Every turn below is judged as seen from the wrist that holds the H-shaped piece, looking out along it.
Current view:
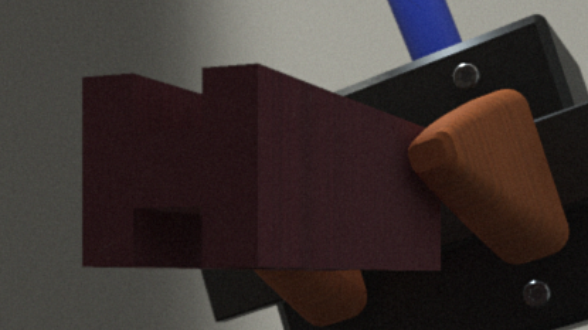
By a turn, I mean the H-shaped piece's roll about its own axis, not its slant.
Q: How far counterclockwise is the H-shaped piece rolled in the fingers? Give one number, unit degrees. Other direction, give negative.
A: 18
